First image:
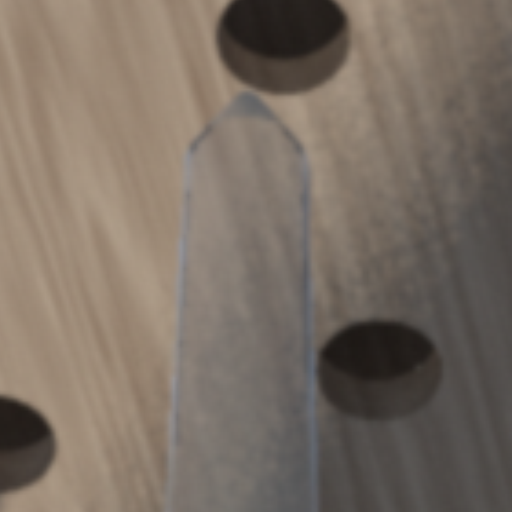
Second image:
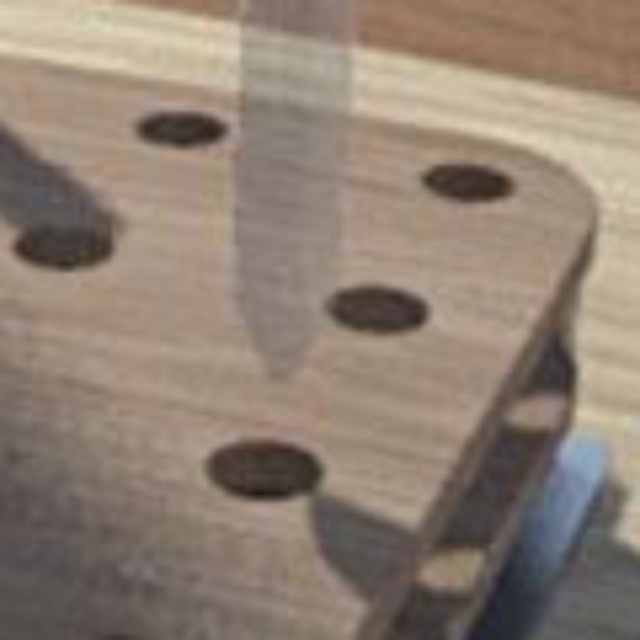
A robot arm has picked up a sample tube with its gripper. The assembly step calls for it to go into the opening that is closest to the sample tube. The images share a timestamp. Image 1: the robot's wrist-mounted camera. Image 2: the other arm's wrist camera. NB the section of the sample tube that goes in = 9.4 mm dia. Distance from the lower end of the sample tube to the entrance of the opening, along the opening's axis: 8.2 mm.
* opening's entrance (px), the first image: (283, 37)
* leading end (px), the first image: (247, 103)
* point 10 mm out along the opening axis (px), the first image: (284, 109)
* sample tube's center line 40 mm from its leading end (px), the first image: (242, 471)
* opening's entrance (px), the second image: (264, 469)
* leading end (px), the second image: (279, 376)
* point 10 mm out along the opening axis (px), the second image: (269, 373)
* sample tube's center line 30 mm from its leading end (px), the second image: (296, 68)
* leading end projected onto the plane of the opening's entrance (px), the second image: (275, 454)
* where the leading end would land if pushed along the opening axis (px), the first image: (247, 45)
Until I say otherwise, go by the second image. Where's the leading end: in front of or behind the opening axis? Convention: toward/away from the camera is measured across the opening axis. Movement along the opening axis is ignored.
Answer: behind
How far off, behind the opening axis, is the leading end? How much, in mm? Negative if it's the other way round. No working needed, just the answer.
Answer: 2.8
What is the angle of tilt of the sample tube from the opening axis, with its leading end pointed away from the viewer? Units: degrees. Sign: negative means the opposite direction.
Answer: 0
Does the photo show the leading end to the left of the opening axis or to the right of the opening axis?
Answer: right
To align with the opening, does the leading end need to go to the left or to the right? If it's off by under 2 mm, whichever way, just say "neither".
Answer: neither
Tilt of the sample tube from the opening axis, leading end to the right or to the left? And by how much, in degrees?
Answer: 0°
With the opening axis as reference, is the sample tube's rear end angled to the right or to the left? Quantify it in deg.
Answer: 0°
